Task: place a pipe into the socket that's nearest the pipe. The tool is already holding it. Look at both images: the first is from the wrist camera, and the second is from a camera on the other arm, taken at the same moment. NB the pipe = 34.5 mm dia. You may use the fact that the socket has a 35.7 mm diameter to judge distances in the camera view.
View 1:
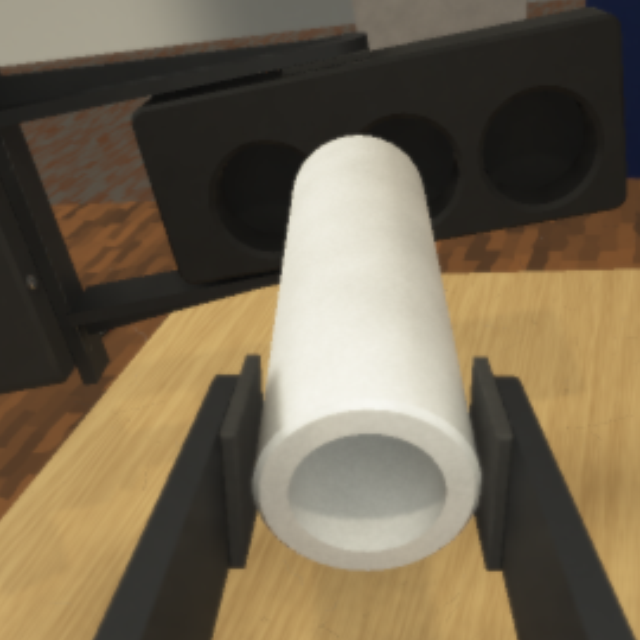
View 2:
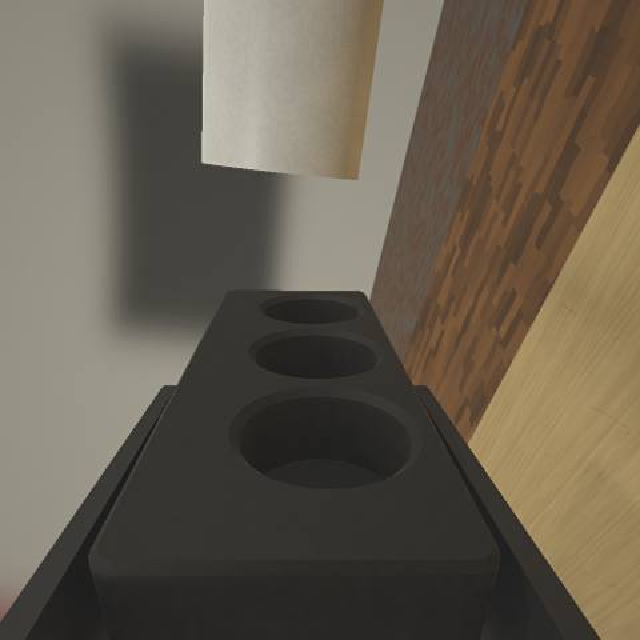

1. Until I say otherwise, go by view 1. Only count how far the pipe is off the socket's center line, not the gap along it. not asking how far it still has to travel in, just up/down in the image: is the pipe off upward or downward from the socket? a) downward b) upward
b

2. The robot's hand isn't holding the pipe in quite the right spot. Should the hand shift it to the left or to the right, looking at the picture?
It should shift it to the right.

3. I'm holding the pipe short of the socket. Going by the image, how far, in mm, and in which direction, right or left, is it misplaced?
13 mm, left

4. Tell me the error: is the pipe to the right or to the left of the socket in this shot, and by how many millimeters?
To the left, 13 millimeters

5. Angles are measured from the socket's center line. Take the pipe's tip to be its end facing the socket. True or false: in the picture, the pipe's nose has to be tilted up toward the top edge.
False

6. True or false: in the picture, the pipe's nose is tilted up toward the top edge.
True
